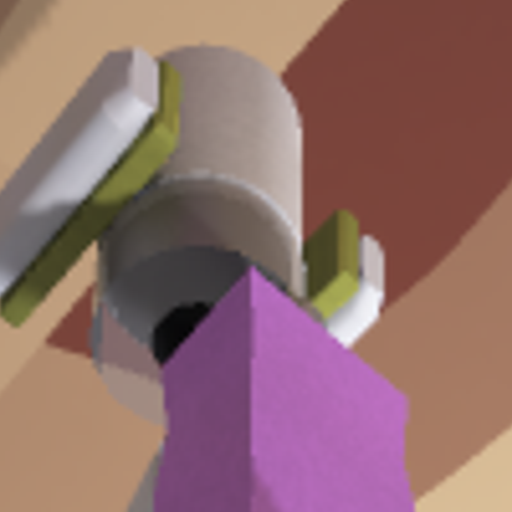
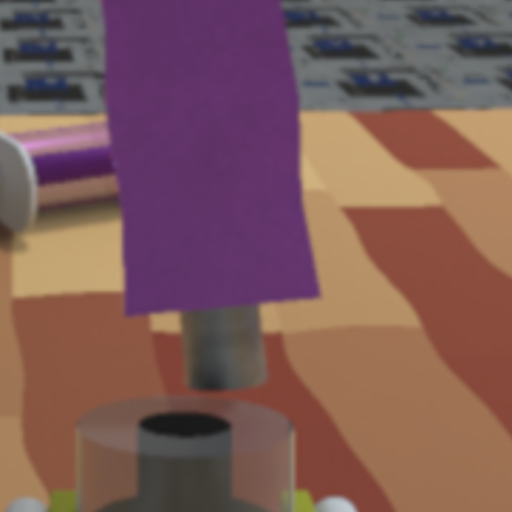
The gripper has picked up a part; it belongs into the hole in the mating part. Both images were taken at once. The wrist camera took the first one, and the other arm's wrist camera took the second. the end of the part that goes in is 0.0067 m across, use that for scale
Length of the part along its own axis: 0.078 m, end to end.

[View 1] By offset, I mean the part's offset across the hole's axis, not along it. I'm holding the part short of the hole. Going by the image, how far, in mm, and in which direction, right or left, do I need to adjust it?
6.7 mm, left
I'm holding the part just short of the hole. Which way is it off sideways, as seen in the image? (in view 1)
Right.
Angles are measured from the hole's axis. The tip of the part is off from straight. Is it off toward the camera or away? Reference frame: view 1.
away
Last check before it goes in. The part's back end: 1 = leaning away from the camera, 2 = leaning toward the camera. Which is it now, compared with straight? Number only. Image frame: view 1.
2
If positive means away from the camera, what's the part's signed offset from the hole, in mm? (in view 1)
-2.0 mm
